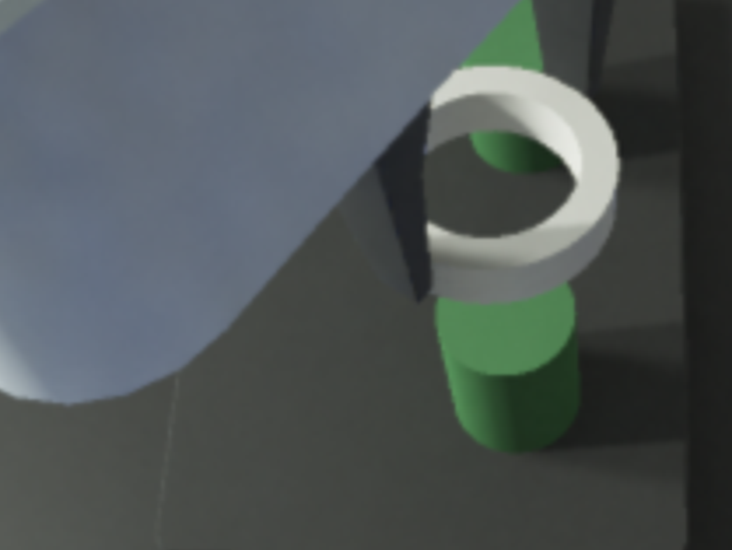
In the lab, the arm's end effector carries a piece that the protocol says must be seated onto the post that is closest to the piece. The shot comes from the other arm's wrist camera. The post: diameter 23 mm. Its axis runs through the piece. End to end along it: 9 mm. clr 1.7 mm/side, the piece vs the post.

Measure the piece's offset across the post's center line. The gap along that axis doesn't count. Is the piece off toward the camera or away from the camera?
away from the camera
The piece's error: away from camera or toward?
Away from the camera.
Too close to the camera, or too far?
Too far.
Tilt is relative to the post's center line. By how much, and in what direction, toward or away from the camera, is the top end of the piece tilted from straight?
4° away from the camera
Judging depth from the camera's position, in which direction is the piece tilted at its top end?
Away from the camera's position
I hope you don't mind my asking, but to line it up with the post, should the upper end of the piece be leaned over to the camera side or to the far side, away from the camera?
Camera side
